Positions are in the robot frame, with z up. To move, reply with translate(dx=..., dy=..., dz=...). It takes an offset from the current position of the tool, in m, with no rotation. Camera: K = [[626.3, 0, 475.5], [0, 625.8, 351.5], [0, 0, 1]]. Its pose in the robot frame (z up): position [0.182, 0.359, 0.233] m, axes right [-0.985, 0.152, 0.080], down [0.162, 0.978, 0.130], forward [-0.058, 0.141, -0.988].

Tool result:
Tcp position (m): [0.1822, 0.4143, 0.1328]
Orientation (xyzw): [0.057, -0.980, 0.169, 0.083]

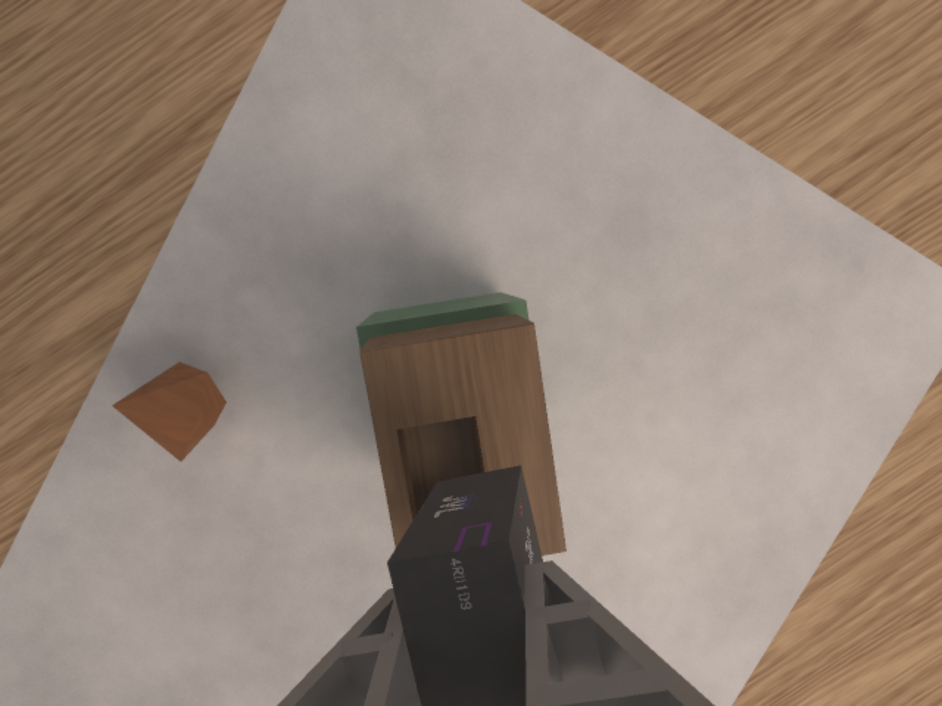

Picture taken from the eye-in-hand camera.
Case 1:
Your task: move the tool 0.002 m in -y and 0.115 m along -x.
translate(dx=-0.1150, dy=-0.0020, dz=0.0000)

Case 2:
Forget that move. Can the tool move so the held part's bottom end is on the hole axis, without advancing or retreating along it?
translate(dx=0.0087, dy=-0.0081, dz=0.0000)
